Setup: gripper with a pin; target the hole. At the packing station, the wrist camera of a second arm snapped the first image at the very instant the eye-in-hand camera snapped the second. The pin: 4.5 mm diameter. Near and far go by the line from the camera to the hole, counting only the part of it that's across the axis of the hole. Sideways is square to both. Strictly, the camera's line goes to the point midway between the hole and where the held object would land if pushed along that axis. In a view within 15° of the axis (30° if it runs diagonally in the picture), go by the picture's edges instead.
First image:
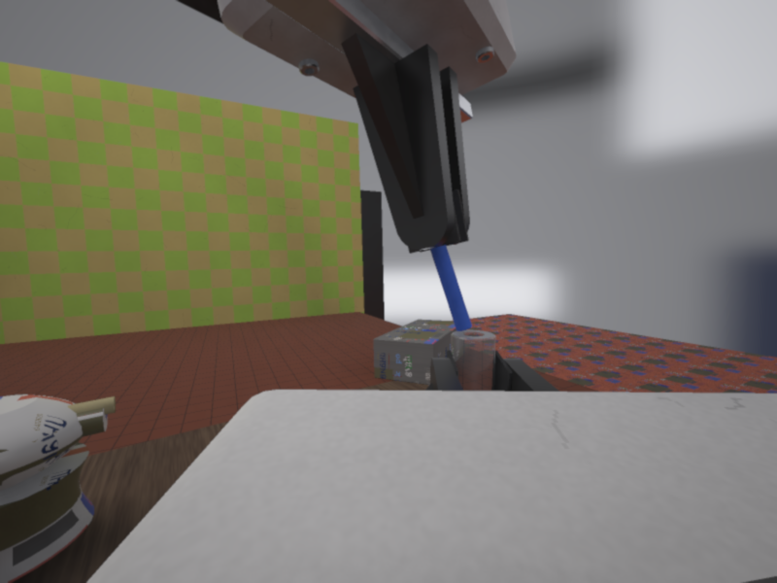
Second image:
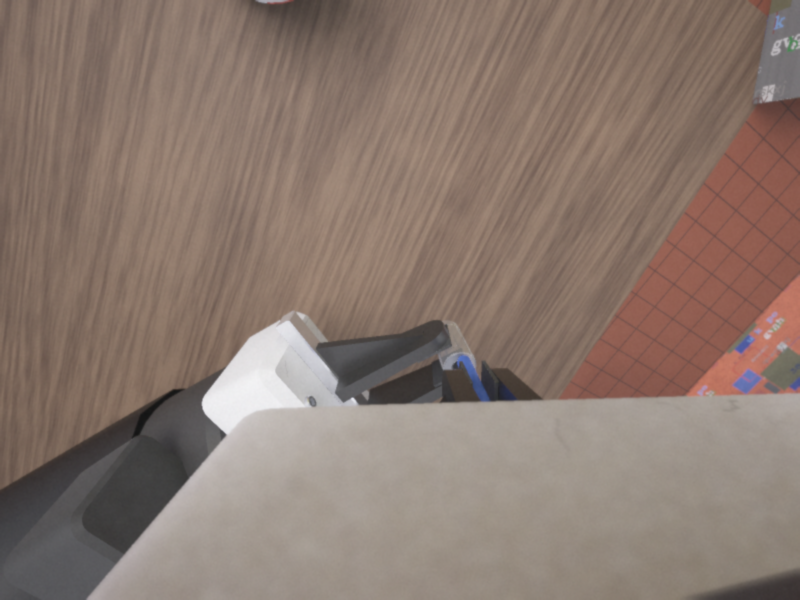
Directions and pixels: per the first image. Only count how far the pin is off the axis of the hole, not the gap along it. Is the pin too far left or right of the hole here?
left
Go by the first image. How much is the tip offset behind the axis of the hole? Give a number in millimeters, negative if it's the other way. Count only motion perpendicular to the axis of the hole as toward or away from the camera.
1.9
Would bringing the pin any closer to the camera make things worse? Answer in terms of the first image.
No
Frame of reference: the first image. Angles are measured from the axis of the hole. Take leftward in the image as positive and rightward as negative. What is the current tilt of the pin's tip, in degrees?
-18.4°
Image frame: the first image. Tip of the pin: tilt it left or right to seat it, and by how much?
Left by 18.4°
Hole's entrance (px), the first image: x=473, y=334
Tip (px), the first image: x=464, y=328
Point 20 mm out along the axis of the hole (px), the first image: x=474, y=260
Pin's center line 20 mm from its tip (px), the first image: x=442, y=260
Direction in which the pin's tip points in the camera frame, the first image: [0.32, 0.95, 0.05]
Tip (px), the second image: x=463, y=361
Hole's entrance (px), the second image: x=460, y=367
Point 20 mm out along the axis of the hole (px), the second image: x=476, y=404
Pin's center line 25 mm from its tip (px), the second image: x=473, y=386
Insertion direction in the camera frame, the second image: [-0.10, -0.36, 0.93]
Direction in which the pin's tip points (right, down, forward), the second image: [0.04, -0.08, 1.00]
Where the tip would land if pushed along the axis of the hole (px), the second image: x=463, y=360
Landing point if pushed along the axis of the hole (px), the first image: x=464, y=332
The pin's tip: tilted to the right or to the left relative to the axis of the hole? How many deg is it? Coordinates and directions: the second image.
Right, 0.9°
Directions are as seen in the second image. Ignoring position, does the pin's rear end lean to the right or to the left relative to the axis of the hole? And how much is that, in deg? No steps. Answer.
Left, 0.9°
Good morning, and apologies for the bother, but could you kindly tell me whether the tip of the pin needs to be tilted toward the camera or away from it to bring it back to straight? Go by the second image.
Toward
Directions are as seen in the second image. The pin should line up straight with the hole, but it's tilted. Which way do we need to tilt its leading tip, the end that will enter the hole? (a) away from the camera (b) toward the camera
b
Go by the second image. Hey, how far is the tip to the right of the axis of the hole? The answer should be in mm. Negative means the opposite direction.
2.0
